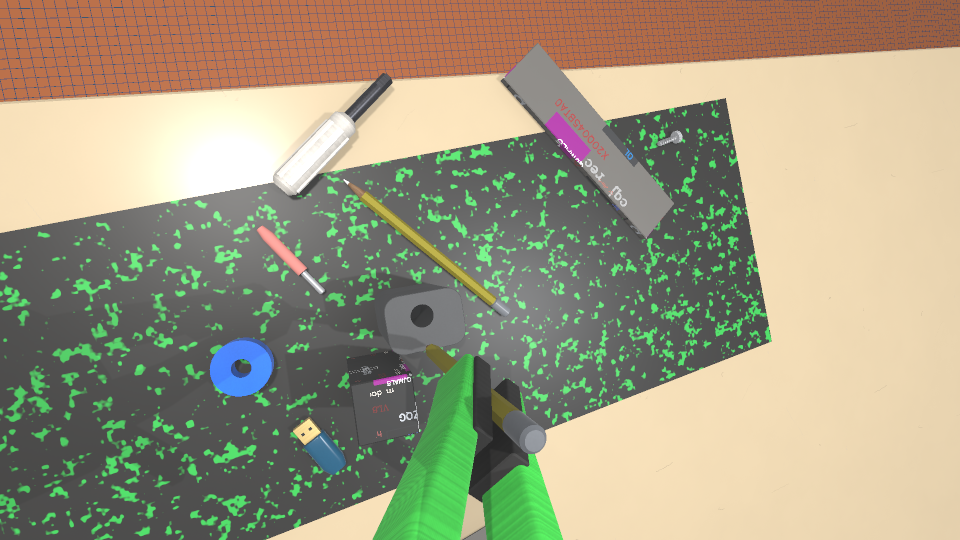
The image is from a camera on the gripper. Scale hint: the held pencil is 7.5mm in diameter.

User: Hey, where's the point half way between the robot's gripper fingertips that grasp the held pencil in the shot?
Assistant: (479, 389)
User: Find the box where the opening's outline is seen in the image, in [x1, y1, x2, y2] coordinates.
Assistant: [410, 304, 433, 327]
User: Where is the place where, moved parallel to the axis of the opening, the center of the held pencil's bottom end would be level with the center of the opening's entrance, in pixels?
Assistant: (426, 345)
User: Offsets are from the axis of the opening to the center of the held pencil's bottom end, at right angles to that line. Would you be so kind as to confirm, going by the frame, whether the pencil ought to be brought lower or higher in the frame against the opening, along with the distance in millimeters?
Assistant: Higher, 16.3 mm
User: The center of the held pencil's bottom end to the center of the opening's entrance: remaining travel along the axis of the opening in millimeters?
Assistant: Hard to tell from nearly end-on: about 0 to 7 mm. A look from the side would help.
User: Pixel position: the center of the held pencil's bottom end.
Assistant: (426, 345)
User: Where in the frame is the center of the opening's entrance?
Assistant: (422, 315)
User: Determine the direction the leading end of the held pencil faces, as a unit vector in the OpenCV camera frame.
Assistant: [-0.30, -0.01, 0.95]
